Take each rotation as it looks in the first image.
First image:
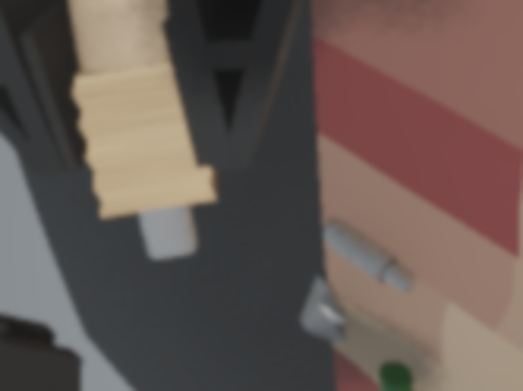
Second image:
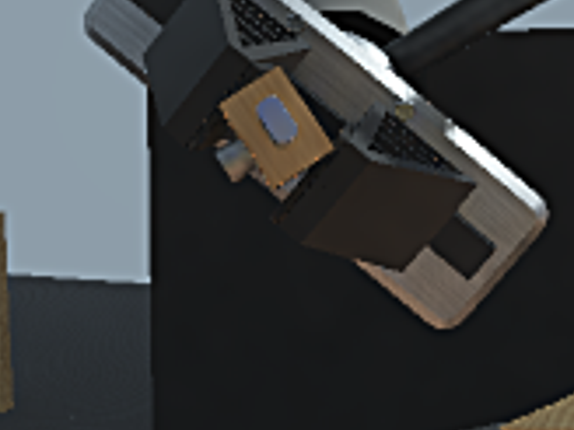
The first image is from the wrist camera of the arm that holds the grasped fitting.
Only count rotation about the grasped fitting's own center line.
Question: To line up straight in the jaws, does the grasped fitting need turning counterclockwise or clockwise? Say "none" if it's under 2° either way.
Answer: Clockwise
